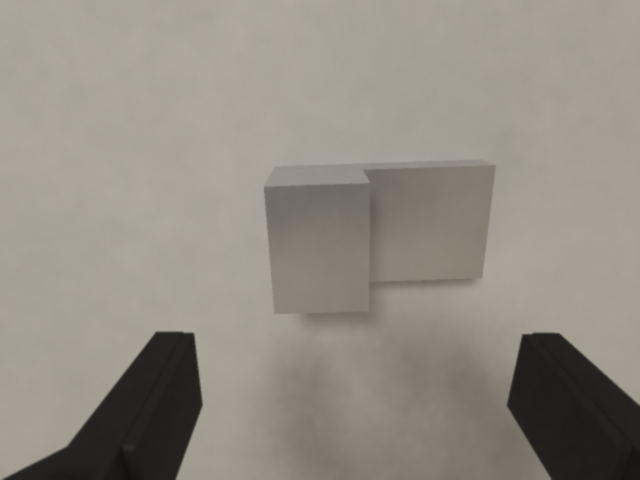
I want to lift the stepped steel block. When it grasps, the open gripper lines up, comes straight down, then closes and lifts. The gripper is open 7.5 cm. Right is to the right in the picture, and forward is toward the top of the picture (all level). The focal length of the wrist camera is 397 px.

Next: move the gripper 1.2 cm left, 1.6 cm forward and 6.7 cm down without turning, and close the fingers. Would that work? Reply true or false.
true

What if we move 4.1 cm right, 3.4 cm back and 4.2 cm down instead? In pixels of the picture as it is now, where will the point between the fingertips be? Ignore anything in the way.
(454, 370)

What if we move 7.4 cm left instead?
(47, 371)

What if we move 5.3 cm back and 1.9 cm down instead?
(346, 464)
